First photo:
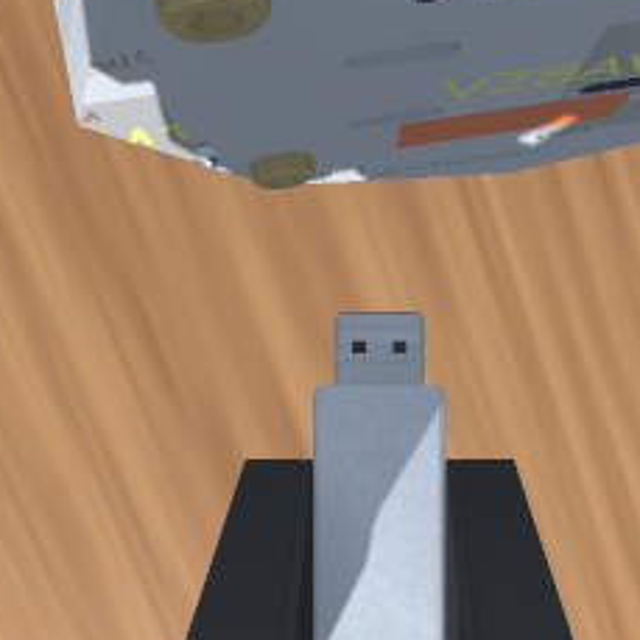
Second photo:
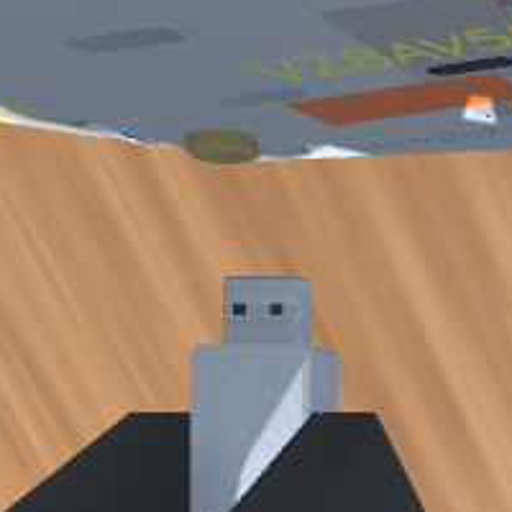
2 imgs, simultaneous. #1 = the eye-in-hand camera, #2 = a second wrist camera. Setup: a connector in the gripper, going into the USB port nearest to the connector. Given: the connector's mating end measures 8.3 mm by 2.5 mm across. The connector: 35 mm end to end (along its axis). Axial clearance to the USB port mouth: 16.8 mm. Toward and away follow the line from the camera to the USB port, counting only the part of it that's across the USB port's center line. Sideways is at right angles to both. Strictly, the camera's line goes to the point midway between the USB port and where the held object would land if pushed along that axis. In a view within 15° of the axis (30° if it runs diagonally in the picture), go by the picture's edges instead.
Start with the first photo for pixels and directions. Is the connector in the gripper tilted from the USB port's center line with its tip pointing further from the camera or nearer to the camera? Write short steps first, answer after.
If it were straight, the connector would be seen about 86° from end-on
It's seen about 75° from end-on
Its back end leans 86 - 75 = 11° nearer to the camera, so its tip points further from the camera
Answer: further

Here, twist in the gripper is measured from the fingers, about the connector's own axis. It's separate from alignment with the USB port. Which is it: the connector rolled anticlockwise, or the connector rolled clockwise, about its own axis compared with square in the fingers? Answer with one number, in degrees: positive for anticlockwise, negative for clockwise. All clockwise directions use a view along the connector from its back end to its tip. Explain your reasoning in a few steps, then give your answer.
Across its tip, its midline runs from [335, 314] to [423, 314]
Square in the fingers, that would run from [335, 314] to [423, 314]
So it's rolled about 0°
Answer: 0

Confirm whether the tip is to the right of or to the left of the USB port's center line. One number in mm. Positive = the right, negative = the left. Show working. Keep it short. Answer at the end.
Tip at [379, 314], USB port at [396, 117]
Gap along the axis ≈ 16.8 mm
Pushed straight in, it lands at [352, 122]
Its miss has a component of 43.6 px to the left
Scale that way ≈ 11.23 px/mm
Offset = 43.6 / 11.23 = 3.9 mm
Answer: -3.9

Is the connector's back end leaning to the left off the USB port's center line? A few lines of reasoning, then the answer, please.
Tip at [379, 314]
20 mm back along its center line: [379, 529]
If it were straight, that would be at [408, 525]
The difference has a component of 28.1 px to the left
At about 10.58 px/mm, that's 28.1 / 10.58 = 2.7 mm
Its back end leans asin(2.7 / 20) = 8° that way, so its tip points to the right
Answer: yes
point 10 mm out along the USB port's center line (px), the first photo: [411, 233]
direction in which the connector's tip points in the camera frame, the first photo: [0.00, -1.00, 0.01]
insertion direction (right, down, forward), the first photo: [-0.14, -0.97, -0.18]
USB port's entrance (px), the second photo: [262, 98]
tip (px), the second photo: [267, 279]
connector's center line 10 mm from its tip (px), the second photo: [266, 378]
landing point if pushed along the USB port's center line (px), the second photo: [220, 102]
